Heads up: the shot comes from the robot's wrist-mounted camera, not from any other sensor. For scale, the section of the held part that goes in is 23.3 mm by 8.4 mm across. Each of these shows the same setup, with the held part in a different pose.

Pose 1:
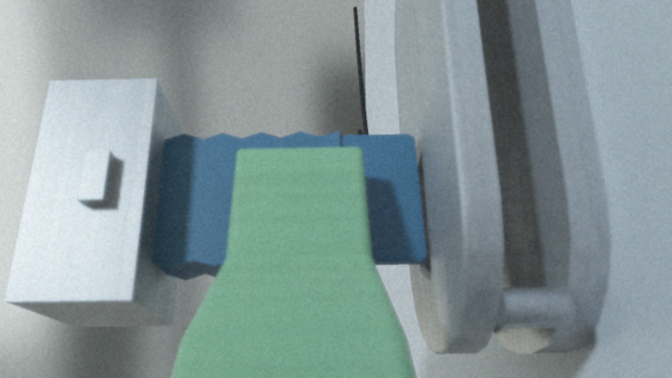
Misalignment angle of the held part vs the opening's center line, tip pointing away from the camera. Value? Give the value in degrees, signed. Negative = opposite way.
0

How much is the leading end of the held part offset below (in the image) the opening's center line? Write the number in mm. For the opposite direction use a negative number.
-1

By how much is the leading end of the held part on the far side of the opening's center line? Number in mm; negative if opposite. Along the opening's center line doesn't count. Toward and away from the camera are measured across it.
-1

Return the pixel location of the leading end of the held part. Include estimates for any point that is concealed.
(416, 203)

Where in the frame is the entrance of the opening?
(420, 211)

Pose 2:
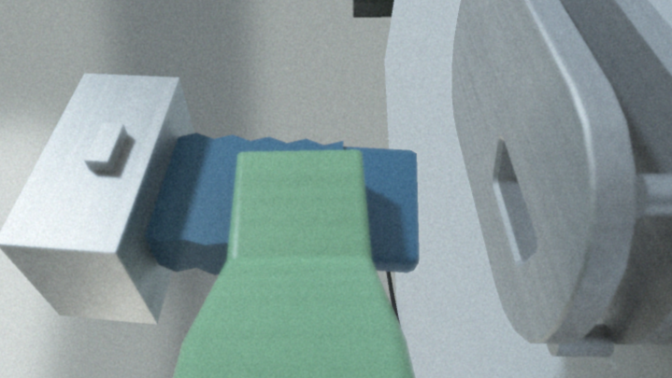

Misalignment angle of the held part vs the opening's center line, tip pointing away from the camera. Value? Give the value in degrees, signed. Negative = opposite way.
-3

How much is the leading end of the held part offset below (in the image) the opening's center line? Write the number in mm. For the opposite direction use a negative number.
2

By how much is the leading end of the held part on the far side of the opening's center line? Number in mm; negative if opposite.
3

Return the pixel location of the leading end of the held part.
(415, 215)

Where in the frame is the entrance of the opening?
(510, 203)

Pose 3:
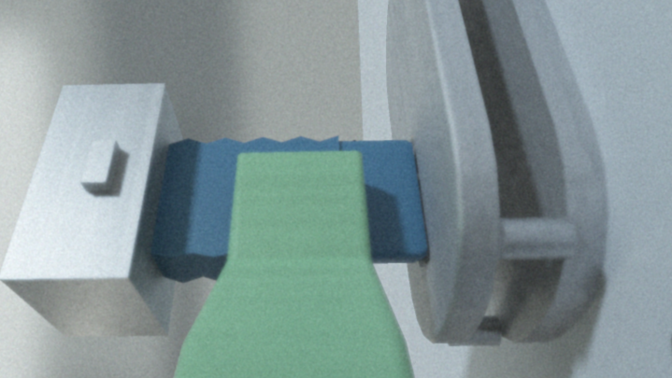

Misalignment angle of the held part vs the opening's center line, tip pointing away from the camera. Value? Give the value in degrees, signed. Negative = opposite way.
0

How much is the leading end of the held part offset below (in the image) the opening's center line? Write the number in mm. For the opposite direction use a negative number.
0

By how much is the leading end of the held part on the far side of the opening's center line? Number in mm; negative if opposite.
0

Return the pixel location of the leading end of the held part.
(416, 205)

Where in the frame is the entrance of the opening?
(416, 205)

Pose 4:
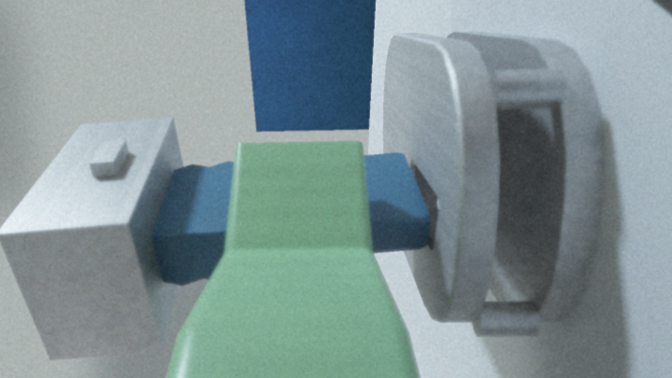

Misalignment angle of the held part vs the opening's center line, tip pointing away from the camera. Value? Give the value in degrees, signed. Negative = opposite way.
1

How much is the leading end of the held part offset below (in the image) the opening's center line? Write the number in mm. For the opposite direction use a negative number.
0

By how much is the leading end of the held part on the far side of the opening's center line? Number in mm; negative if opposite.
2

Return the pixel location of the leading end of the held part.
(415, 200)

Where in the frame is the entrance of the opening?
(422, 203)

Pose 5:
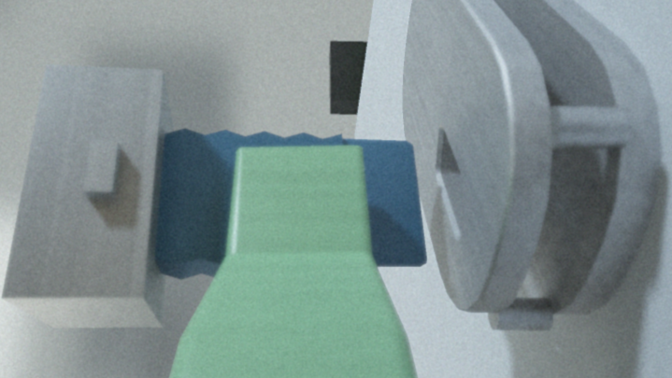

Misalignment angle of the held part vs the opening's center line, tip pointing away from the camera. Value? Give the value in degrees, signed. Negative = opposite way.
7

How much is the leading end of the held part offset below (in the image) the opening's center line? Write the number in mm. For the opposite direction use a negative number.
4

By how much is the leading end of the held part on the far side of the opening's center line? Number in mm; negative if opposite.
5

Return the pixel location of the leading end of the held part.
(412, 207)

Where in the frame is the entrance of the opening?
(449, 182)

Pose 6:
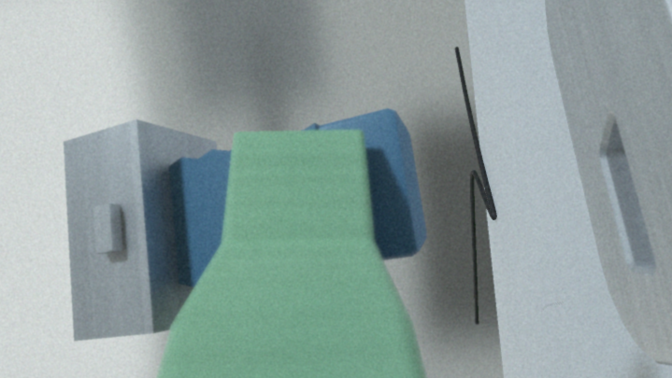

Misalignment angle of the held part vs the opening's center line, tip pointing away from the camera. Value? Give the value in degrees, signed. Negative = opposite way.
-14

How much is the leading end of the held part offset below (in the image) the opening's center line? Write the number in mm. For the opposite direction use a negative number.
-5

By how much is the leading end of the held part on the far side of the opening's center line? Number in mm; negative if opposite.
0

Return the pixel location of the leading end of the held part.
(412, 181)

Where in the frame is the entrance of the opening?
(622, 196)
